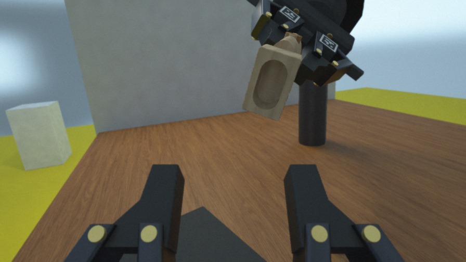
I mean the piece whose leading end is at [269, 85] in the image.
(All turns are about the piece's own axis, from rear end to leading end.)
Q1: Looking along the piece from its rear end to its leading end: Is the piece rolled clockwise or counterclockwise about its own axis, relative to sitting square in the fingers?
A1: Clockwise

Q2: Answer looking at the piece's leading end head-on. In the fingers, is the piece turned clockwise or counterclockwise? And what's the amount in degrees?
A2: 18.0° counterclockwise

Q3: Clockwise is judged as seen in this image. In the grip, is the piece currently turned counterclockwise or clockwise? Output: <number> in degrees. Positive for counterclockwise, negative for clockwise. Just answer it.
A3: 18.0

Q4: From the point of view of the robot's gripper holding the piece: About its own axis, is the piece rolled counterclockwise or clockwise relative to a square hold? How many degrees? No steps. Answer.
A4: 18.0° clockwise
